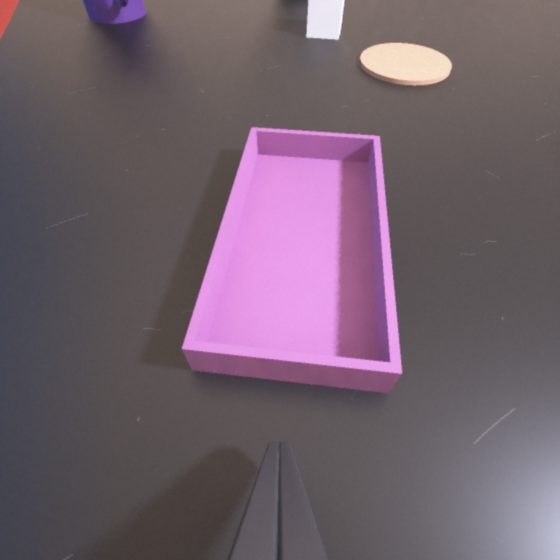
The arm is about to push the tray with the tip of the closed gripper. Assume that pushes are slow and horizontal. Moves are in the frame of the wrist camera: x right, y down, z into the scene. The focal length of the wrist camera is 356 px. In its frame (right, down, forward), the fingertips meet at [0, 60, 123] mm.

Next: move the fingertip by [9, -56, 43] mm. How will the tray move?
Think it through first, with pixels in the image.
The push goes from [279, 452] to [298, 288].
In the image, it goes mostly up.
The center of mass is at [303, 235]. Projected to the push's height, it's at [304, 225].
The push's line passes through the center of mass.
Pushing up, through the center of mass, slides it with almost no turn.
Answer: It slides along with almost no turn.

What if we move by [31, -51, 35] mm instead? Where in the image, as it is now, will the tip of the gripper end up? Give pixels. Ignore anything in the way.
[349, 300]

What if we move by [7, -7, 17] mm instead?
[297, 414]

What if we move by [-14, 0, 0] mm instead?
[237, 452]

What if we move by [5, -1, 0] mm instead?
[292, 450]
